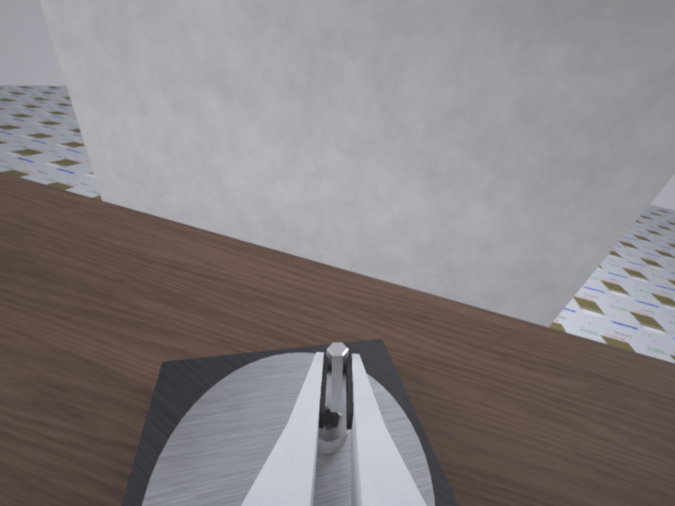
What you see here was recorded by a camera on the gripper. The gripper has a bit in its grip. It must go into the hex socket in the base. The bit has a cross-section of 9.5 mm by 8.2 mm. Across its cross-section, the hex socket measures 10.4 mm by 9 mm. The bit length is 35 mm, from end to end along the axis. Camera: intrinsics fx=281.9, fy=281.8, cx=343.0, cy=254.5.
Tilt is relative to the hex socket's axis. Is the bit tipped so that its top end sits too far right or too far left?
left
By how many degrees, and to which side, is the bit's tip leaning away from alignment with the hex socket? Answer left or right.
11 degrees, right
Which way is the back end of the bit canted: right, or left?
It's canted left.
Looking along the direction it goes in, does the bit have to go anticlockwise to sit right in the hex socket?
Yes
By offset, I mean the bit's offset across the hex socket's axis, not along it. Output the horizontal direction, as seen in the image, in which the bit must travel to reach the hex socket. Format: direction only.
left
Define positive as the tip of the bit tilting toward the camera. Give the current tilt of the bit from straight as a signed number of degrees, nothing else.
8
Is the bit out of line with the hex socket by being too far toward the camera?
No
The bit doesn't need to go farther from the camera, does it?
No, it doesn't.
